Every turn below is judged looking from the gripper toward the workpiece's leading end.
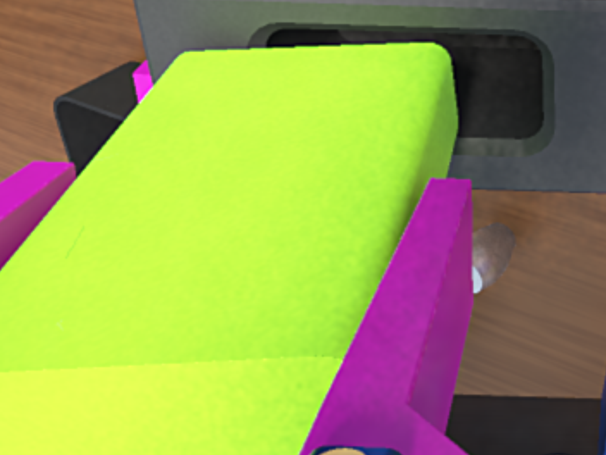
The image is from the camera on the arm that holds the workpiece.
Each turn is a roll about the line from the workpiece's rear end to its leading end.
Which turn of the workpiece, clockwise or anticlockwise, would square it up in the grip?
clockwise
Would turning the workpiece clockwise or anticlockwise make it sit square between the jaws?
clockwise
